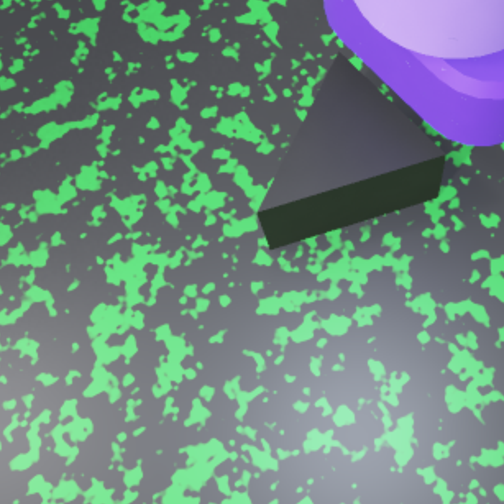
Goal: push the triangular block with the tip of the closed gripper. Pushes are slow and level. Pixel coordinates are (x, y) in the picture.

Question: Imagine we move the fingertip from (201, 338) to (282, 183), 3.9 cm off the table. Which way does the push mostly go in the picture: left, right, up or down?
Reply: up

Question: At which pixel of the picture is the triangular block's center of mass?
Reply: (349, 161)

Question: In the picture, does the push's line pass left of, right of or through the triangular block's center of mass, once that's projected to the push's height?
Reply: Left of it

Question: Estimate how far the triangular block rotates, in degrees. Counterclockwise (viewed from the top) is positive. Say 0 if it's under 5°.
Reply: -11
